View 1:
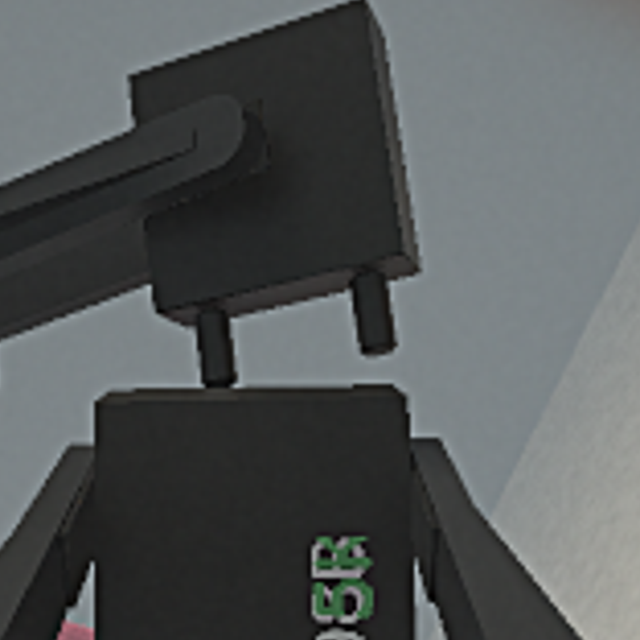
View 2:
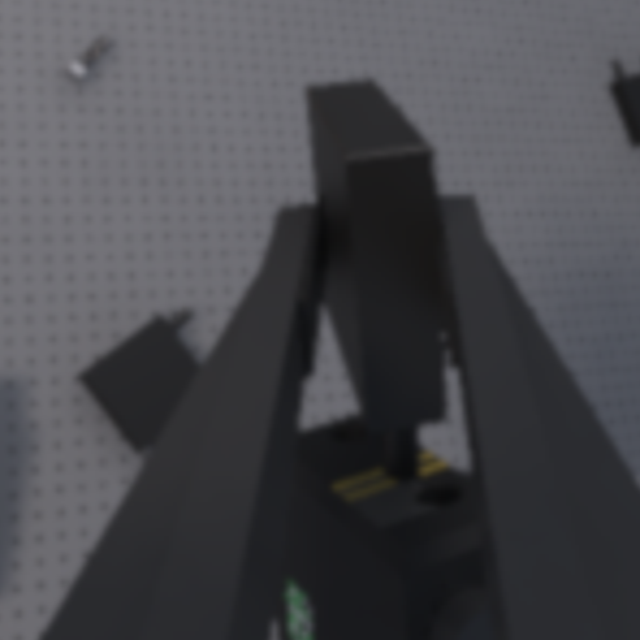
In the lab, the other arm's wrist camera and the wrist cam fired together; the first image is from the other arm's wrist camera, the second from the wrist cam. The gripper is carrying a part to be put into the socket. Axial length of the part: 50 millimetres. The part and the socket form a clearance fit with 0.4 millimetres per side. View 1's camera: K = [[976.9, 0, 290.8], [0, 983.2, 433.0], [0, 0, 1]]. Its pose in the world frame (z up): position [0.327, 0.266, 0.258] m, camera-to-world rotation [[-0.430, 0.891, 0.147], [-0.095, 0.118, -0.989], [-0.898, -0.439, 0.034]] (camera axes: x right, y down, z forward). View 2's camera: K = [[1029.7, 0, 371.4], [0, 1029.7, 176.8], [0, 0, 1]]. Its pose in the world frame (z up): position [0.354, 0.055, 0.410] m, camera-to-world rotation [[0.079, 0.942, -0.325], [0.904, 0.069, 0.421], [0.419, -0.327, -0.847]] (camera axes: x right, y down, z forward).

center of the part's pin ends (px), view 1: (297, 370)
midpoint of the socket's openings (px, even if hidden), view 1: (266, 392)
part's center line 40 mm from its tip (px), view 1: (262, 112)
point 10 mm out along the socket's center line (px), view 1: (265, 325)
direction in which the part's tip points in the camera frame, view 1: [0.13, 0.98, -0.16]
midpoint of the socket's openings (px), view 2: (391, 460)
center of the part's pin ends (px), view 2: (385, 427)
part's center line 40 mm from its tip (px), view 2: (366, 179)
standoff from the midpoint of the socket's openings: 2.9 mm
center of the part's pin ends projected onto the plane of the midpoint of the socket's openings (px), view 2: (386, 445)
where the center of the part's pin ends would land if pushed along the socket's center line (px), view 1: (297, 390)

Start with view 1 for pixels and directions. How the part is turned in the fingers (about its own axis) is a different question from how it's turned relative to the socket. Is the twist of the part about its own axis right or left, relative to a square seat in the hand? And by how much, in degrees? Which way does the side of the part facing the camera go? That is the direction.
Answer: right, 11°

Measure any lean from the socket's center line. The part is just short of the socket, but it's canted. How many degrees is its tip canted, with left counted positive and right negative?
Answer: -6°

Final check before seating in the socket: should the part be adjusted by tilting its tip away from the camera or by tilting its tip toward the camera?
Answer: It should be adjusted by tilting its tip 4° away from the camera.

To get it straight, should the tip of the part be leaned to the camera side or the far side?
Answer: Lean it 4° to the far side.

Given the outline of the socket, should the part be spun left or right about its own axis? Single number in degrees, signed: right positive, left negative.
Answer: 20
